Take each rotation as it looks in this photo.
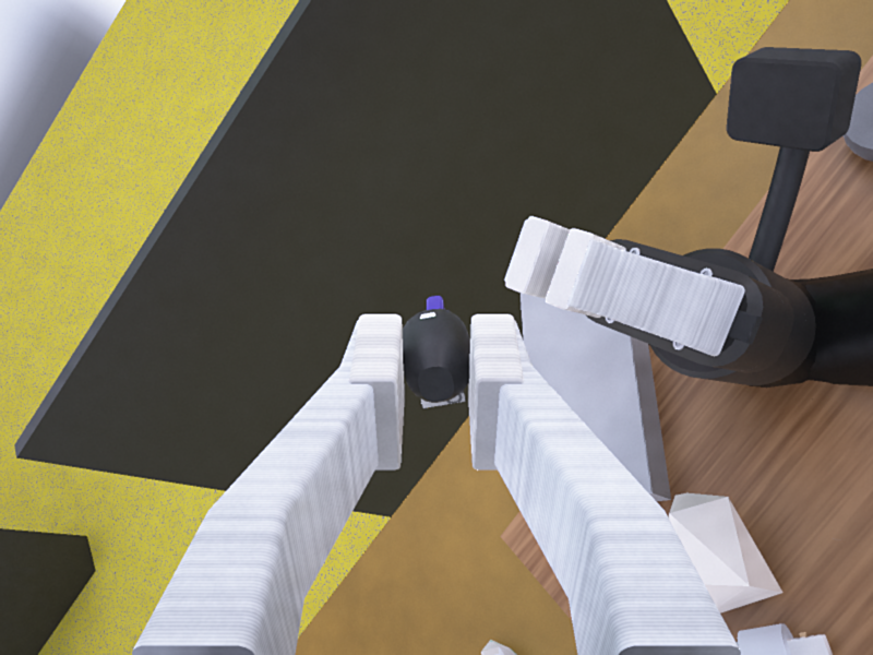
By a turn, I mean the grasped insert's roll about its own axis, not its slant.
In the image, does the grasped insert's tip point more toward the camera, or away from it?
away
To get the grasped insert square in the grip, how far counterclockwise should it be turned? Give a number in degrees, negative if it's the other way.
-11
